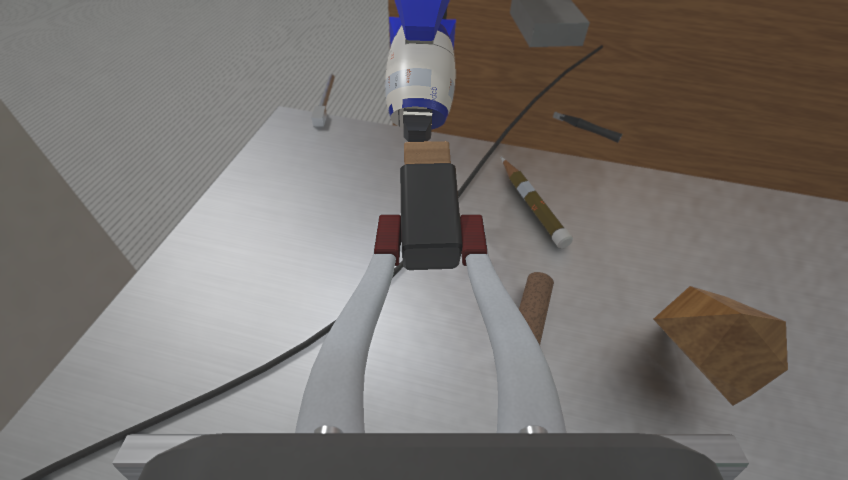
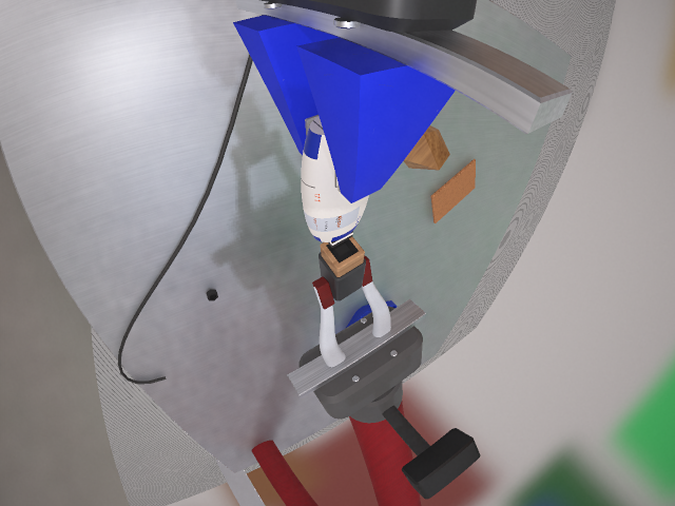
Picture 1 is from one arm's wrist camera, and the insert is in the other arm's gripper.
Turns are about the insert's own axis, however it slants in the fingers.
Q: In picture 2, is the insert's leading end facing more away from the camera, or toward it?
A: Away
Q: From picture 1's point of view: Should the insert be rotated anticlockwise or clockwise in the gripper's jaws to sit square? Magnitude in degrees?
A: 0°
